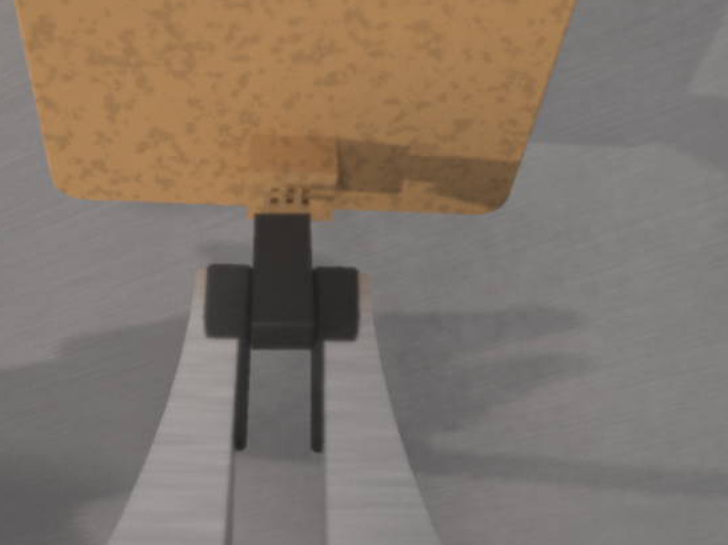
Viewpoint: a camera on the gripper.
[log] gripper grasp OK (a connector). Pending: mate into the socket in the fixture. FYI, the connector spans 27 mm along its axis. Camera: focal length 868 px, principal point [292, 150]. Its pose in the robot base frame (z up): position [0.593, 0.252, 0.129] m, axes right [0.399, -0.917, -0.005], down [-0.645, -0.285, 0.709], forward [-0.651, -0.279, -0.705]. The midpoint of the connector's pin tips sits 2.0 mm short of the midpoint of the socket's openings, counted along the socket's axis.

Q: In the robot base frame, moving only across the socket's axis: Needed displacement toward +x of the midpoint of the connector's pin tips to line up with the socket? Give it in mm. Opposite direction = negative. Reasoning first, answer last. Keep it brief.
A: Move to the right ≈ 1.5 mm, along [0.39, -0.92, 0.00]
Move further from the camera ≈ 1.9 mm, along [-0.92, -0.39, 0.00]
x: 1.5 × 0.39 + 1.9 × -0.92 = -1.2 mm
Final answer: -1.2
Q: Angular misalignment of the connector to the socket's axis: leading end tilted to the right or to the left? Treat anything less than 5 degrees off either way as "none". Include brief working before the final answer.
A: Leading end at [281, 197]
20 mm back along its center line: [282, 295]
If it were straight, that would be at [280, 300]
The difference has a component of 2.2 px to the right
At about 6.89 px/mm, that's 2.2 / 6.89 = 0.3 mm
Its tail end leans asin(0.3 / 20) = 1° that way, so its leading end points to the left
Final answer: none
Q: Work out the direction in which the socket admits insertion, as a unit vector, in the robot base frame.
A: [0.00, 0.00, -1.00]
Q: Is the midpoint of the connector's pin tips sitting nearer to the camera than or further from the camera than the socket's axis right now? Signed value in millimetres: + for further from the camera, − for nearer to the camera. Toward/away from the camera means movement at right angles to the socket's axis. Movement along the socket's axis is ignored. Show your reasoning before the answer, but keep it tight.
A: Leading end at [281, 197], socket at [290, 196]
Gap along the axis ≈ 2.0 mm
Pushed straight in, it lands at [282, 188]
Its miss has a component of 7.8 px nearer to the camera
Scale that way ≈ 4.08 px/mm
Offset = 7.8 / 4.08 = 1.9 mm
Final answer: -1.9
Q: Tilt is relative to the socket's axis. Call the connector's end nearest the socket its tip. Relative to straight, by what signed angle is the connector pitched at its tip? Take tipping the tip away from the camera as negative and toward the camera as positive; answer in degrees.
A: -3°
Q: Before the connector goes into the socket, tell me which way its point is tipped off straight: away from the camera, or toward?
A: Away
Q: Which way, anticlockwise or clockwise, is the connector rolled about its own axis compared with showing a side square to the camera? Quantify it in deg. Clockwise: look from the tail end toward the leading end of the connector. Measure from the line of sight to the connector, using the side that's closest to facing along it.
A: 1 degree clockwise
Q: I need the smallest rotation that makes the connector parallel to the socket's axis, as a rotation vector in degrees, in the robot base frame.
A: [0, -3, 0]
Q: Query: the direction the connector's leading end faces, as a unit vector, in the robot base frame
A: [-0.06, -0.01, -1.00]
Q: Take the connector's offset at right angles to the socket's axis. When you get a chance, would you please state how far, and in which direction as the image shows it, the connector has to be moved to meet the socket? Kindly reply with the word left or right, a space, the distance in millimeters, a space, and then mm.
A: right 1.5 mm
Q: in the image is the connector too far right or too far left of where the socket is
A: too far left
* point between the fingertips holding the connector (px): [282, 274]
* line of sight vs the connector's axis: 45 degrees
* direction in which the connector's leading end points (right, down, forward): [-0.01, -0.67, 0.75]
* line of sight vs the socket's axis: 48 degrees
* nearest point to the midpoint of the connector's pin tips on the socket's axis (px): [290, 205]
